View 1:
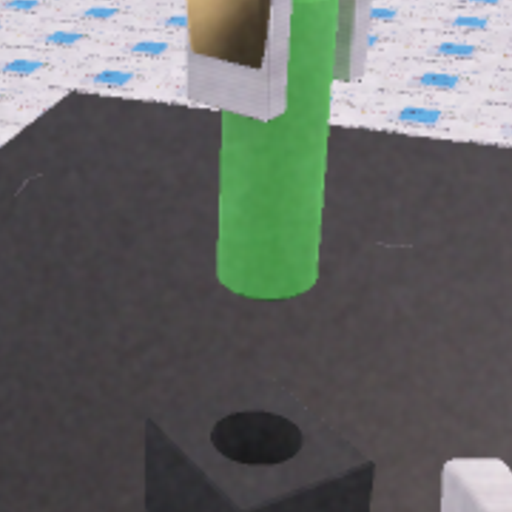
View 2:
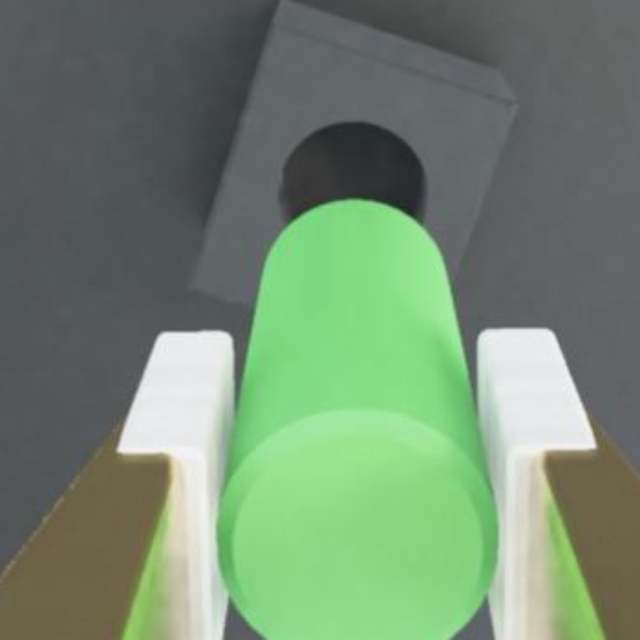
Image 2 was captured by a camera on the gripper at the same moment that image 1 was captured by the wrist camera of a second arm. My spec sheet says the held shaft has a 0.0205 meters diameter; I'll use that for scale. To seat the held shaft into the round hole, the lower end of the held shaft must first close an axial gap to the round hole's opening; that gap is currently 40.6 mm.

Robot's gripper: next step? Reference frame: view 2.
It's lined up and straight, so slide it straight in.
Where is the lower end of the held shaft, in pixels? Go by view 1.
(266, 279)
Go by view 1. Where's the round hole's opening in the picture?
(256, 437)
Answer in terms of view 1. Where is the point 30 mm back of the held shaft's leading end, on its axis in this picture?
(273, 145)
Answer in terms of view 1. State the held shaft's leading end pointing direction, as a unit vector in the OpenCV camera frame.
[0.02, 0.85, 0.52]
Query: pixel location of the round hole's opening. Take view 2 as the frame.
(353, 195)
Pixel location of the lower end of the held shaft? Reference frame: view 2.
(354, 286)
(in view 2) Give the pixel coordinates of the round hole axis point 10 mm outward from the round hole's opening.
(353, 214)
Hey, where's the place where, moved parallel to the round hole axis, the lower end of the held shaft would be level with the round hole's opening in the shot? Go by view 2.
(353, 196)
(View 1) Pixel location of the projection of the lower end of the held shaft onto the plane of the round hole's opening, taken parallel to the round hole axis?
(257, 437)
